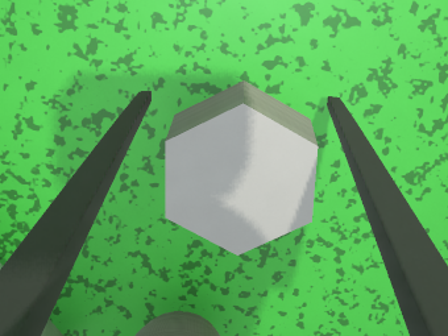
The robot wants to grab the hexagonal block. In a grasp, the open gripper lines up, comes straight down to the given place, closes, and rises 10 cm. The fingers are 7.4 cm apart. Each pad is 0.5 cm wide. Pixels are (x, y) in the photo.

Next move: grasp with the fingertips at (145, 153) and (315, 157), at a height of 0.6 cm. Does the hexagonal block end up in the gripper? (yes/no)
yes
